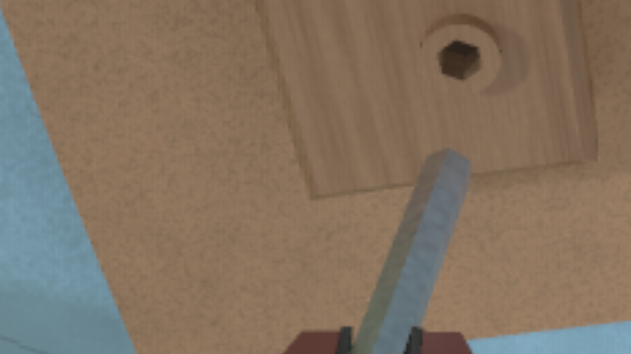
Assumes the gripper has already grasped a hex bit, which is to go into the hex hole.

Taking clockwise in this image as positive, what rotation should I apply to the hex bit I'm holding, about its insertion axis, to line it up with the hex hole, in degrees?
-10°
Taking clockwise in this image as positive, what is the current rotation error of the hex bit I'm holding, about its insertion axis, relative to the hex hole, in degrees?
+10°
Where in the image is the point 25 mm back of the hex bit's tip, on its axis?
[389, 329]
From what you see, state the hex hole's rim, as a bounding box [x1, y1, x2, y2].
[437, 40, 481, 80]
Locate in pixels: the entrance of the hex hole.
[459, 60]
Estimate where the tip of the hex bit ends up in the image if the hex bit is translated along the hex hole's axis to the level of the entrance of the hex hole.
[459, 59]
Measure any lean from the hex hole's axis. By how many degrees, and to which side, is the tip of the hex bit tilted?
9° to the right
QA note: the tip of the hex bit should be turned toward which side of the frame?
Left
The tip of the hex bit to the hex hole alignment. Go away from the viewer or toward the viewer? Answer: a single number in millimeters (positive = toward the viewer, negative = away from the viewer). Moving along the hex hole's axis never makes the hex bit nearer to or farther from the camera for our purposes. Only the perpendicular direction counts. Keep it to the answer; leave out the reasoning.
-0.1
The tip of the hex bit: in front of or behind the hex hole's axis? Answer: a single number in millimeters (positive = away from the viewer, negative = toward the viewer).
-0.1
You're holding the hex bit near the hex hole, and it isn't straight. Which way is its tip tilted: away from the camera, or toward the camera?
toward
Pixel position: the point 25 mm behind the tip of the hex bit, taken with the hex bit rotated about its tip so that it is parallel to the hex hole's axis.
[436, 322]
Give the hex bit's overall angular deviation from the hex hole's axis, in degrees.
10 deg
